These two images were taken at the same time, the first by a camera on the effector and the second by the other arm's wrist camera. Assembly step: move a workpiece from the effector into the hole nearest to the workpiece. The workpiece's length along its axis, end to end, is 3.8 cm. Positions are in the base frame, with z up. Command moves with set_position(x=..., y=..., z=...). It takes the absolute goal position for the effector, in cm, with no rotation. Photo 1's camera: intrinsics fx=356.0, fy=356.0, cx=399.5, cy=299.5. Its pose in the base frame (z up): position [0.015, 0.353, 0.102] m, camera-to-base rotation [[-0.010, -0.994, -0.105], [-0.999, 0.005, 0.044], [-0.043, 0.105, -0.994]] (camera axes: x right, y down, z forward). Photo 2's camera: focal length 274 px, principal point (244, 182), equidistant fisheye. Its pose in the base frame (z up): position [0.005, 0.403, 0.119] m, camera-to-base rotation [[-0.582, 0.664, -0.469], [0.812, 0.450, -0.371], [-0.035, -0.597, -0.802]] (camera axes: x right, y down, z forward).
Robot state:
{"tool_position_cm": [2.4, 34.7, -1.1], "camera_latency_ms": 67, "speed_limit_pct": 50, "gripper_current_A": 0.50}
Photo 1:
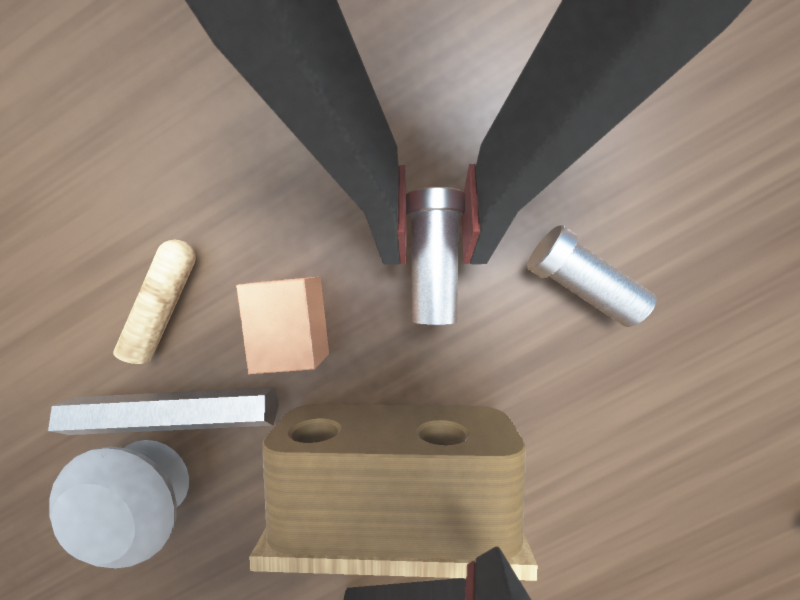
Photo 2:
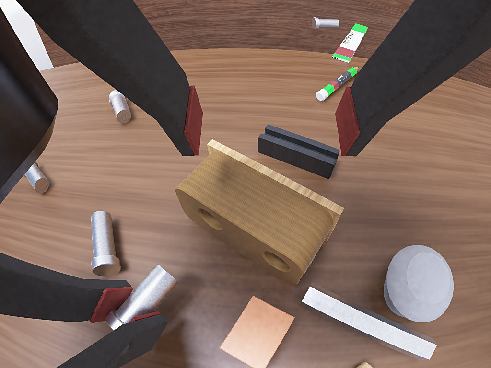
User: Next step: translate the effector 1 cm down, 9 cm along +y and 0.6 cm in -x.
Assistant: set_position(x=1.8, y=43.7, z=-2.1)
